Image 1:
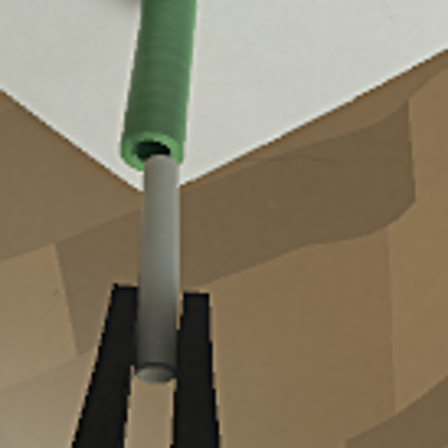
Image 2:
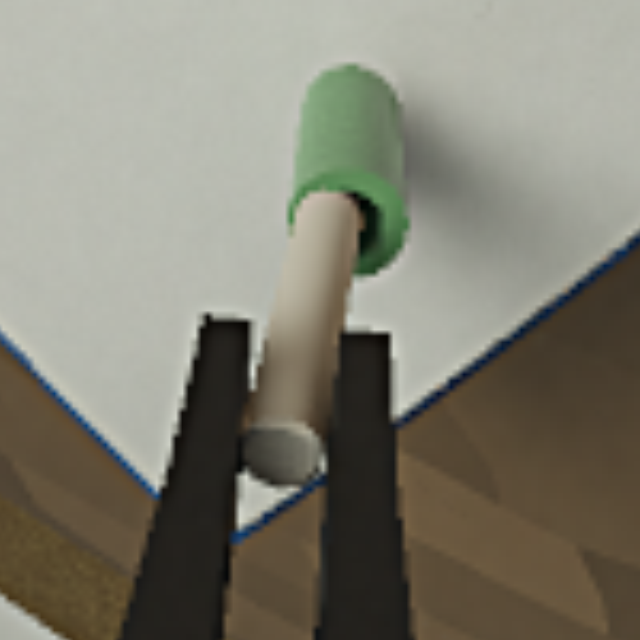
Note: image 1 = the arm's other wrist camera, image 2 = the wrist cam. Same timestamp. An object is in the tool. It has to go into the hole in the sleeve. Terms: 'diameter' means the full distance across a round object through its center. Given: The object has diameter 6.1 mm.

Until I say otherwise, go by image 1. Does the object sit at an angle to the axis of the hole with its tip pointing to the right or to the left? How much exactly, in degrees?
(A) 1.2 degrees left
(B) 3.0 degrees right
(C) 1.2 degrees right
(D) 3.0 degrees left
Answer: D

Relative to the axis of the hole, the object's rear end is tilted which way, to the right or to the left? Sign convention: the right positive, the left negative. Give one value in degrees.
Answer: +3.0

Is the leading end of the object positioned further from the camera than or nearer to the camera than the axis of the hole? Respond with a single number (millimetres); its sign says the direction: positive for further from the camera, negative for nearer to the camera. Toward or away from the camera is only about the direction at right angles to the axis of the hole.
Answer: +1.0

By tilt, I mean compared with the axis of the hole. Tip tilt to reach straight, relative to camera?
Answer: 5.6° toward the camera.

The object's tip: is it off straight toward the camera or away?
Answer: Away, by 5.6°.
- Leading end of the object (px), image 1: [161, 165]
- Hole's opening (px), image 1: [151, 153]
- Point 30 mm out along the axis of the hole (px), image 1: [133, 306]
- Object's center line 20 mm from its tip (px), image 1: [158, 258]
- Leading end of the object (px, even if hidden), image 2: [328, 217]
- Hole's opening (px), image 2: [347, 224]
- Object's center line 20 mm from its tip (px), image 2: [307, 319]
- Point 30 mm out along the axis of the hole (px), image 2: [344, 355]
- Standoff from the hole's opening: 1.5 mm
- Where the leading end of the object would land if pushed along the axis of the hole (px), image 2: [328, 212]
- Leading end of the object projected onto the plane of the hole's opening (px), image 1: [162, 158]
